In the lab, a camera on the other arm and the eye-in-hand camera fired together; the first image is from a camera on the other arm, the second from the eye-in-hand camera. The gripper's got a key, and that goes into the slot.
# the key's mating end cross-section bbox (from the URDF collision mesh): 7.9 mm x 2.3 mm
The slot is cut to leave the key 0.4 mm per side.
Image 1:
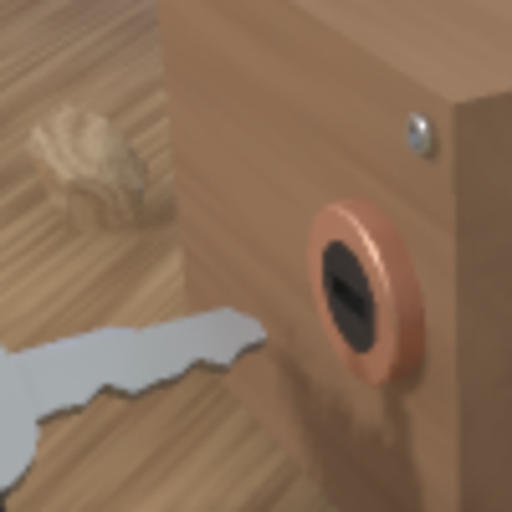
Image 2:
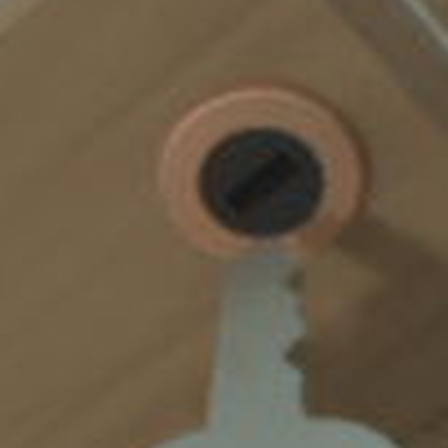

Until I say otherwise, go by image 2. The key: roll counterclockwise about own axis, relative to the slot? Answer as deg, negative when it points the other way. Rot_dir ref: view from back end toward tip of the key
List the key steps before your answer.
Across its tip, its midline runs from (259, 249) to (282, 246)
Matched to the slot, that would run from (261, 254) to (280, 240)
So it's rolled about 31° clockwise
Answer: -31
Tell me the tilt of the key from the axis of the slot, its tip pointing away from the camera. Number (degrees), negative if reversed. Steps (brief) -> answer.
If it were straight, the key would be seen about 32° from end-on
It's seen about 30° from end-on
Its back end leans 32 - 30 = 2° closer to the camera, so its tip points farther from the camera
Answer: +2
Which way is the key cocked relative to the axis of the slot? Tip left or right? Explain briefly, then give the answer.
Tip at (271, 247)
20 mm back along its center line: (264, 369)
If it were straight, that would be at (272, 376)
The difference has a component of 7.8 px left
At about 12.33 px/mm, that's 7.8 / 12.33 = 0.6 mm
Its back end leans asin(0.6 / 20) = 2° that way, so its tip points right
Answer: right
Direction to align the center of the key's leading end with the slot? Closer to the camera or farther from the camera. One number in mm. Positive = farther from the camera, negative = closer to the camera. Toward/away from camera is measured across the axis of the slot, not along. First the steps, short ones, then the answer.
Image 2: tip at (271, 247), slot at (261, 183)
Image 1: tip at (261, 334), slot at (349, 297)
Let g be the gap along the axis, d the offset away from image 2's camera, and s the offset to the right in image 2
s ≈ 1.0 mm
In image 2 it looks 6.3 mm out along the axis: 0.47 g + 0.88 d - 0.01 s = 6.3
In image 1 it looks 10.8 mm out along the axis: 0.92 g + 0.37 d - 0.12 s = 10.8
Solving: g = 11.4 mm, d = 1.1 mm
Answer: -1.1
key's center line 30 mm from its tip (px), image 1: (13, 400)
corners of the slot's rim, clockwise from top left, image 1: (331, 270), (366, 300), (367, 324), (332, 293)
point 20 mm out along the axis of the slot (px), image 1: (191, 344)
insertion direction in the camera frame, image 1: [0.87, -0.33, 0.38]
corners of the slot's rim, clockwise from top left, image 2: (221, 197), (282, 151), (300, 170), (240, 215)
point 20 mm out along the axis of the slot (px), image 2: (260, 286)
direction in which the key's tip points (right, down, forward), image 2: [0.02, -0.39, 0.92]
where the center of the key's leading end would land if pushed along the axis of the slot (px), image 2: (270, 192)
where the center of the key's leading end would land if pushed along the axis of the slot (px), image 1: (349, 308)
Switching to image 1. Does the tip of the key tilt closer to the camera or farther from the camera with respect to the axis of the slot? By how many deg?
farther, 1°
